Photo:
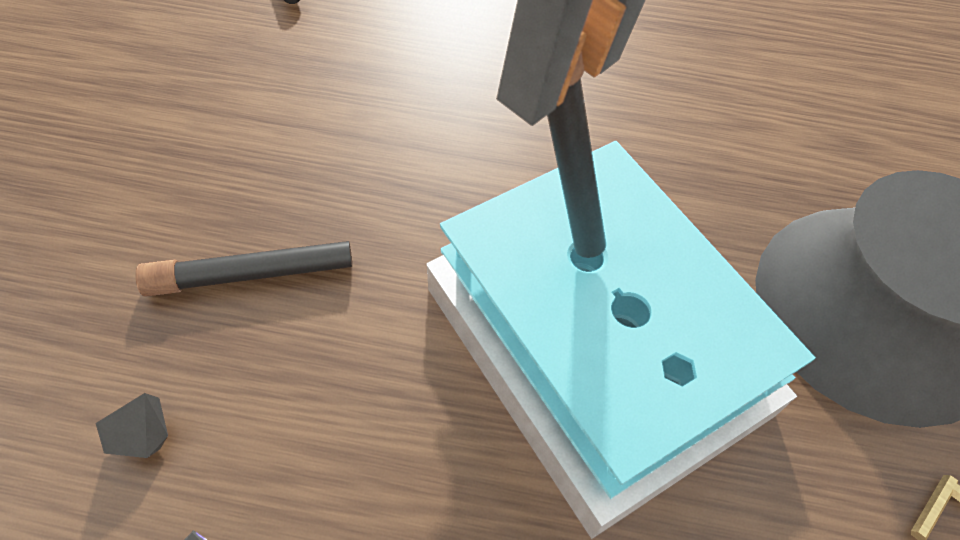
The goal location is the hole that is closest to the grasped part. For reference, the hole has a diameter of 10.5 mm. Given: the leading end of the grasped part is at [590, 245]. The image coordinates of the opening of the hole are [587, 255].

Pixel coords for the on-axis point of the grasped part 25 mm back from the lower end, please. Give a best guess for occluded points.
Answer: [579, 184]
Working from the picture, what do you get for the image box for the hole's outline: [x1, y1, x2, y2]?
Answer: [570, 241, 604, 270]
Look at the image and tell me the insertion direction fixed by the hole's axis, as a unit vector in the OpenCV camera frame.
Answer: [-0.03, 0.53, 0.85]
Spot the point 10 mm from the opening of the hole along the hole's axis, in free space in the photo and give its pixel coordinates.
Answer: [593, 237]
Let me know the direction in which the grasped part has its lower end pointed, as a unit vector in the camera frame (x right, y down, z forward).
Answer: [0.23, 0.64, 0.73]
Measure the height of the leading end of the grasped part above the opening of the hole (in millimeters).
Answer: 5 mm
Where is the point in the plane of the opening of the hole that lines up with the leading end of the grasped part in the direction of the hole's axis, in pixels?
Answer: [587, 255]
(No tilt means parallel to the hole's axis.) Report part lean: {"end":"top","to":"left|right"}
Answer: {"end":"top","to":"left"}
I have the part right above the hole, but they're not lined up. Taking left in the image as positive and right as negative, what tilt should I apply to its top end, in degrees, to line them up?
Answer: -17°
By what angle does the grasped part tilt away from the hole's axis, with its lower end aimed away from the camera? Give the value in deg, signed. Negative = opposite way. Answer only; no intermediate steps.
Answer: -5
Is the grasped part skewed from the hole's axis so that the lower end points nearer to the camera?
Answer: yes
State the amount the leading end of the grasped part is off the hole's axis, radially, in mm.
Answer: 0 mm
